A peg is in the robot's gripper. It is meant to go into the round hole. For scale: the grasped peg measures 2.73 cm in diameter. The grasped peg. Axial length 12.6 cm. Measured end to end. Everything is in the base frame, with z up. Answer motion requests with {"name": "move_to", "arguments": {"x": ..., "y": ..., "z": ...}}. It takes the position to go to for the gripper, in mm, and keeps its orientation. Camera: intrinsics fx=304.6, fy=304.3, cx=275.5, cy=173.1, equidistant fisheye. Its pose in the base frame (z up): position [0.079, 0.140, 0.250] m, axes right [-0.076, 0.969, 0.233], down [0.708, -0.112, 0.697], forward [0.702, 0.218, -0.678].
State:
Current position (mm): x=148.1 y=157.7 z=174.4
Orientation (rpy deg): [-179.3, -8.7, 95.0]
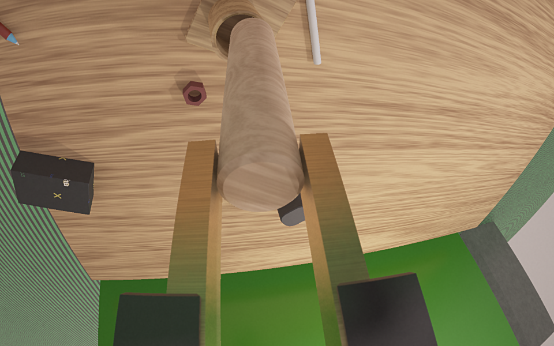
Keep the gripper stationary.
{"name": "move_to", "arguments": {"x": 148.1, "y": 157.7, "z": 174.4}}
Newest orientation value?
[-179.3, -8.7, 95.0]
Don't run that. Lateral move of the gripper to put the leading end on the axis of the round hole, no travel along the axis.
{"name": "move_to", "arguments": {"x": 152.0, "y": 151.8, "z": 174.4}}
